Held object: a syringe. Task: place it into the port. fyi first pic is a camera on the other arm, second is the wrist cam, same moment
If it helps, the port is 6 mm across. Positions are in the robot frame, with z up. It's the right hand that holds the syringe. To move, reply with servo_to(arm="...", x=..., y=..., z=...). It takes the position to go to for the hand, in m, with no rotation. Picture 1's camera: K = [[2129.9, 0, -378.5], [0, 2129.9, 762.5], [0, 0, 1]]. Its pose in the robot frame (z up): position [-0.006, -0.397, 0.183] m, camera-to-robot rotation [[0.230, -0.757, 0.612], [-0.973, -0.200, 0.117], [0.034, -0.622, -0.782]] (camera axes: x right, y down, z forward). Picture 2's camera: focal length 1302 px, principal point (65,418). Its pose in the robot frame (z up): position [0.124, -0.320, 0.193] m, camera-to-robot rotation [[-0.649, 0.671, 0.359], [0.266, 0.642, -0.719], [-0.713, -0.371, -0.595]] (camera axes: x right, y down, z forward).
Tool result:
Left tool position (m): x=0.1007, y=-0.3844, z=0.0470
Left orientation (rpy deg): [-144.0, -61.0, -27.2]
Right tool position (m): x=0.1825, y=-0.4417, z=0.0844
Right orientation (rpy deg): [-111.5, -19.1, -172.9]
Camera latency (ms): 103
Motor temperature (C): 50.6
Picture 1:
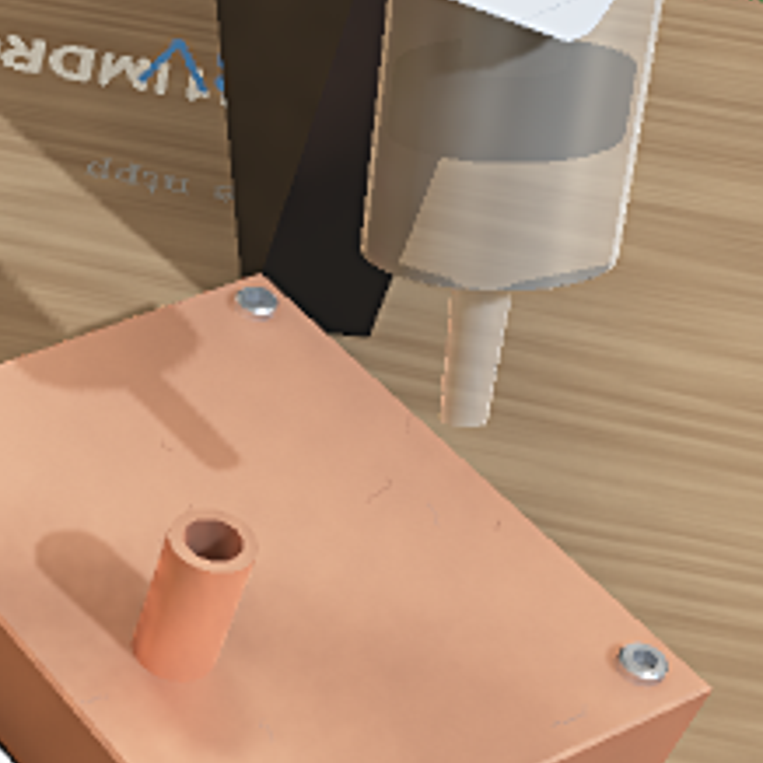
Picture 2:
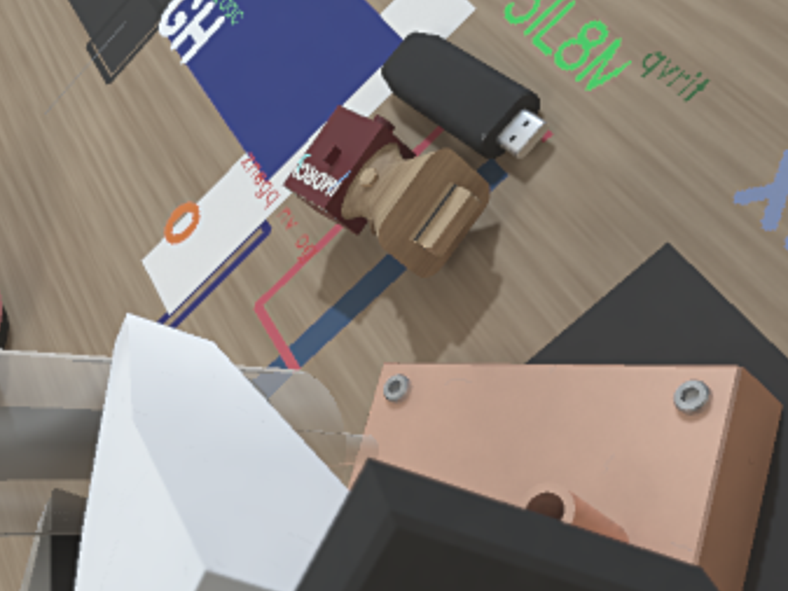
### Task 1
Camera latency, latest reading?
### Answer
103 ms

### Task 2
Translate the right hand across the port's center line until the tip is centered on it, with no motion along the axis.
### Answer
servo_to(arm="right", x=0.1692, y=-0.4203, z=0.0844)
